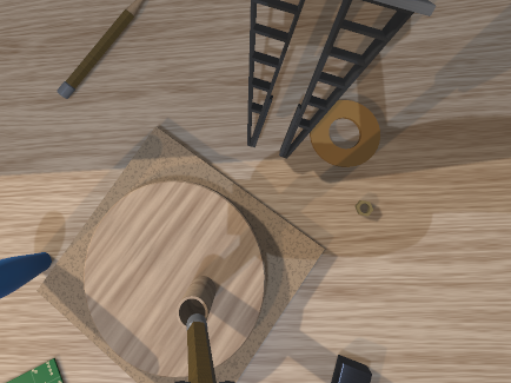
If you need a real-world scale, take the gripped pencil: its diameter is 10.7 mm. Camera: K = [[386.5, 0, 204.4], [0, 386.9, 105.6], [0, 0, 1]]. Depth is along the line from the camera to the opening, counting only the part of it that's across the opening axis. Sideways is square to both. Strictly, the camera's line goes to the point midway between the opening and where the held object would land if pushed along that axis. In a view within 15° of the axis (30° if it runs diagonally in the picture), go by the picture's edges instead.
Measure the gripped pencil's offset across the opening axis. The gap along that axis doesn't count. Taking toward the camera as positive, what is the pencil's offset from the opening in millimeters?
-3 mm

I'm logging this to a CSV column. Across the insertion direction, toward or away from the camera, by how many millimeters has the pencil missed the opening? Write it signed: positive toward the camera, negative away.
-3

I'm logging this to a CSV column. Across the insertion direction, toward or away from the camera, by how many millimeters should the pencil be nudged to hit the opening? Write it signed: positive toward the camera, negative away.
3

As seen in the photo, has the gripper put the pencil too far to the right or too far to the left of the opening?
It has put it too far to the right.

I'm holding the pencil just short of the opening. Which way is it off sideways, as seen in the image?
Right.

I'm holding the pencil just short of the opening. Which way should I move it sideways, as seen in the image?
Left.

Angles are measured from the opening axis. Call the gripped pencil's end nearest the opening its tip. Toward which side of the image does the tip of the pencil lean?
Left

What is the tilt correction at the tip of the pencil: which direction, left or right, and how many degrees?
Right, 10°
